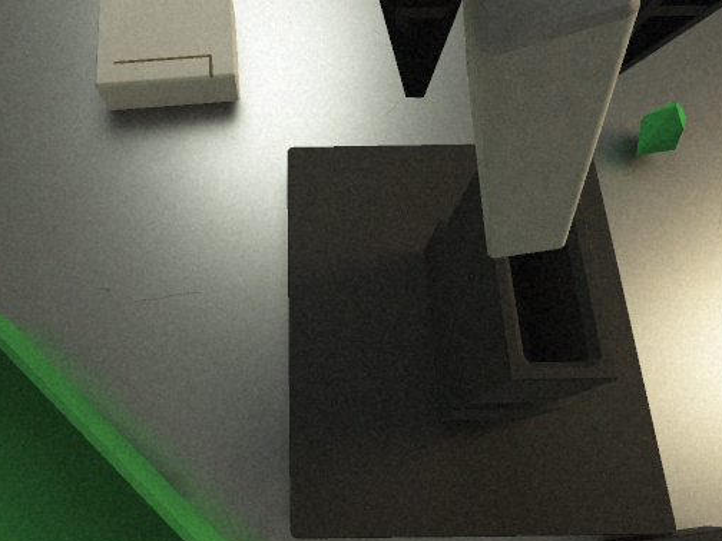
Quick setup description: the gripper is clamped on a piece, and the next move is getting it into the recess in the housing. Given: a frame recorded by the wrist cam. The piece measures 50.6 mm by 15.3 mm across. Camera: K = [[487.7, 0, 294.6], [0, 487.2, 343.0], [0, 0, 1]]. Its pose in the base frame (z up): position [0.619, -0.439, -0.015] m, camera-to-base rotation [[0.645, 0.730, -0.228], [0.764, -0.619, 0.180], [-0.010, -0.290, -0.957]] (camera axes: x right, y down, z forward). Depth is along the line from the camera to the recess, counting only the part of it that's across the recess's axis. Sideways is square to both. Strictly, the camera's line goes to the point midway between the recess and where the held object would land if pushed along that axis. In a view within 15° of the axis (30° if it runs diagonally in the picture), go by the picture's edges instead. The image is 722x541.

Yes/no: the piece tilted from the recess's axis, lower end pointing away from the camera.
Yes
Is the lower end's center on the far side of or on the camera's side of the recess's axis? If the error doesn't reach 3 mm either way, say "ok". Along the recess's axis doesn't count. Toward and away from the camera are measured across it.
Far side
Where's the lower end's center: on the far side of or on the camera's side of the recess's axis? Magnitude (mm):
4 mm to the far side
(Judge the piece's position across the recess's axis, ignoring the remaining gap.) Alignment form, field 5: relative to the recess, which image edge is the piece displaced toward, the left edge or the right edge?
Left edge
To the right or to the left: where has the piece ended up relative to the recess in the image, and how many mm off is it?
To the left, 23 mm
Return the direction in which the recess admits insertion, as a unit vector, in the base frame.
[0.00, 0.00, -1.00]
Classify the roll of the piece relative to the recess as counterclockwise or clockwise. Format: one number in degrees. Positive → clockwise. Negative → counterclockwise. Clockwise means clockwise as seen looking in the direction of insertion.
1
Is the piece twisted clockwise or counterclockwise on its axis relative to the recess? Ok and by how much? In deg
1° clockwise
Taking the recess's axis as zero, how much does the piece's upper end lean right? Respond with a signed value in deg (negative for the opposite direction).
-14
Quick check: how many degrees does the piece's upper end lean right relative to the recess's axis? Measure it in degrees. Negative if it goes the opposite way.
-14
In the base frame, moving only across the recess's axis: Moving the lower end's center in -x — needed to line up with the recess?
No
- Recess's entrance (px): (544, 263)
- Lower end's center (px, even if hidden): (512, 153)
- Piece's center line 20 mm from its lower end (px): (515, 93)
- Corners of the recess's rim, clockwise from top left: (500, 179), (558, 178), (594, 359), (528, 360)
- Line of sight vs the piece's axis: 33°
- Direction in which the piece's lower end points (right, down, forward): [0.37, 0.23, 0.90]
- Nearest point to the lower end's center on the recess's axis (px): (589, 222)
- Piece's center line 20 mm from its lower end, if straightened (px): (556, 83)
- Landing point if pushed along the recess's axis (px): (480, 203)
